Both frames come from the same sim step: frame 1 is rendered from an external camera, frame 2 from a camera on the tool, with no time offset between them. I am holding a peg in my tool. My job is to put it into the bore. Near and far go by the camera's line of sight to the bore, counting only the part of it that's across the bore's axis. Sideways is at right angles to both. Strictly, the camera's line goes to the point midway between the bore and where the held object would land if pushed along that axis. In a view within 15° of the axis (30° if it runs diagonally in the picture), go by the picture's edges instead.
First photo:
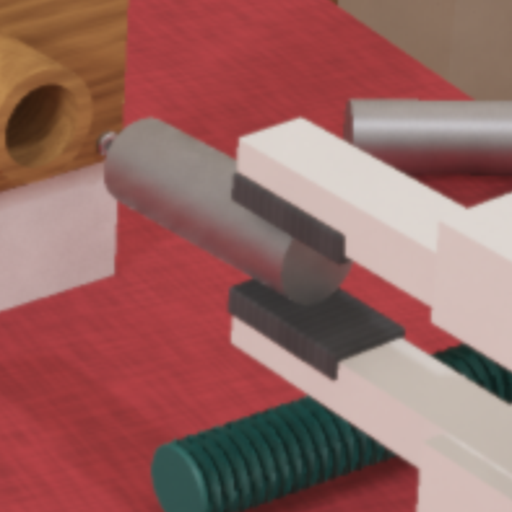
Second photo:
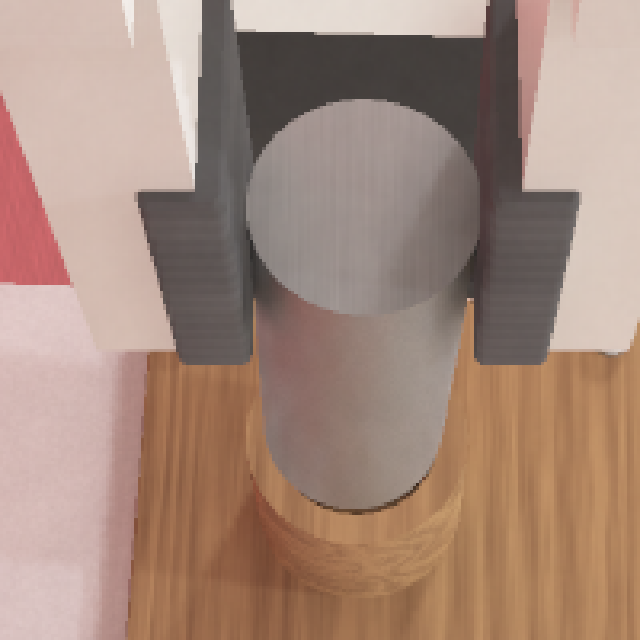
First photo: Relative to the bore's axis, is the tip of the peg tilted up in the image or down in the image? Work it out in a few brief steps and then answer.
Tip at [139, 161]
50 mm back along its center line: [288, 242]
If it were straight, that would be at [285, 250]
The difference has a component of 8.2 px up in the image
At about 4.76 px/mm, that's 8.2 / 4.76 = 1.7 mm
Its tail end leans asin(1.7 / 50) = 2° that way, so its tip points down in the image
Answer: down
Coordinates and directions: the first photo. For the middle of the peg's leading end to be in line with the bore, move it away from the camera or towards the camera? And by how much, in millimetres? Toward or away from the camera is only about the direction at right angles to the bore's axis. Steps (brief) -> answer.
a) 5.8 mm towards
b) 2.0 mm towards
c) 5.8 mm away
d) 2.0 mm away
The first photo: tip at [139, 161], bore at [42, 125]
The second photo: tip at [353, 423], bore at [357, 436]
Let g be the gap along the axis, d the offset away from the first photo's camera, and s the offset downward in the first photo
s ≈ -4.9 mm
In the first photo it looks 22.7 mm out along the axis: 0.69 g + 0.73 d = 22.7
In the second photo it looks 1.6 mm out along the axis: 0.33 g - 0.69 d + 0.65 s = 1.6
Solving: g = 26.7 mm, d = 5.8 mm
Answer: a
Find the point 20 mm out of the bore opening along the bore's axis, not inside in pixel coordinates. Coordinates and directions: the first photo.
[94, 158]
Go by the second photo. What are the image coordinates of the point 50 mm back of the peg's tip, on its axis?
[362, 249]
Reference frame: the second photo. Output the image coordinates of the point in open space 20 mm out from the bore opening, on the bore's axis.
[354, 382]
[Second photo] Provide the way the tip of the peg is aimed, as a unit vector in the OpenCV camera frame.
[-0.03, 0.33, 0.94]
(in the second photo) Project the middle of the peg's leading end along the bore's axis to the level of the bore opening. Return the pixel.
[356, 493]
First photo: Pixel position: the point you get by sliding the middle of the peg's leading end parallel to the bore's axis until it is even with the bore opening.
[68, 117]
